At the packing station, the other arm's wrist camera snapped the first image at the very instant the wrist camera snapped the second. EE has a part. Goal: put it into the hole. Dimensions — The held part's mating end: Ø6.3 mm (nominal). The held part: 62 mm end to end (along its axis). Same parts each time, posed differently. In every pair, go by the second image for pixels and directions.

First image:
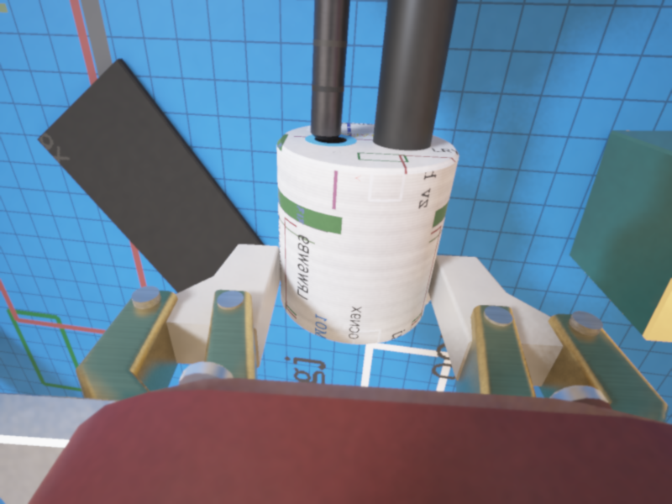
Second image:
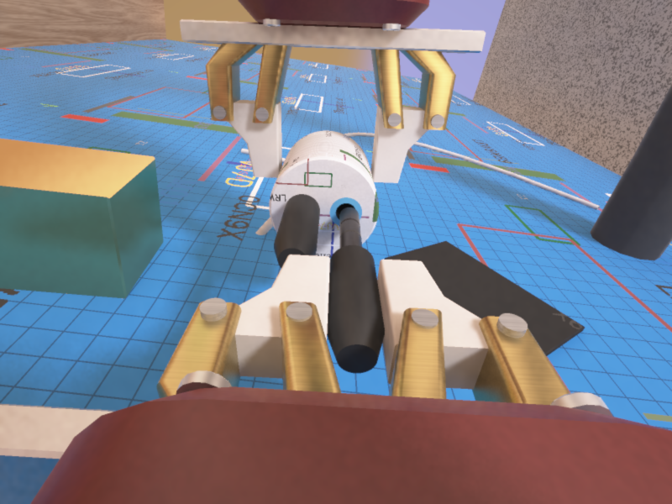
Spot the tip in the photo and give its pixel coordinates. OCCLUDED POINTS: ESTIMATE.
(349, 214)
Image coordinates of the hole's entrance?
(345, 212)

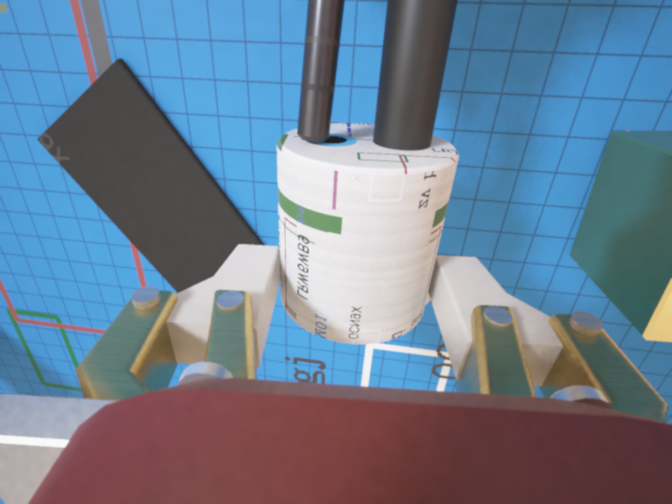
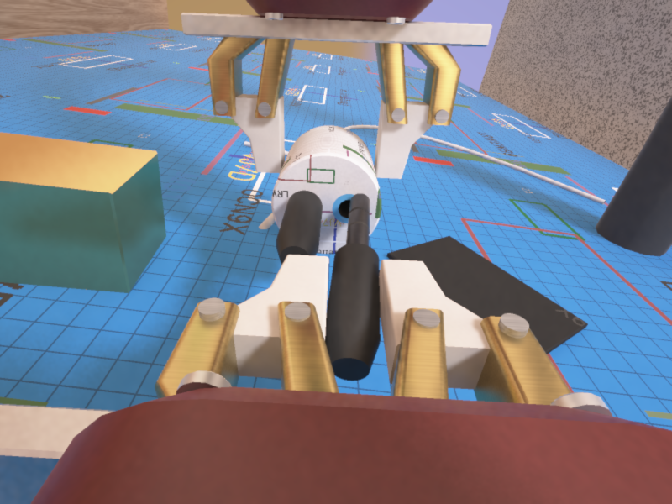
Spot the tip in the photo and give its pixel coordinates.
(360, 200)
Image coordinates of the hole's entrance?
(348, 209)
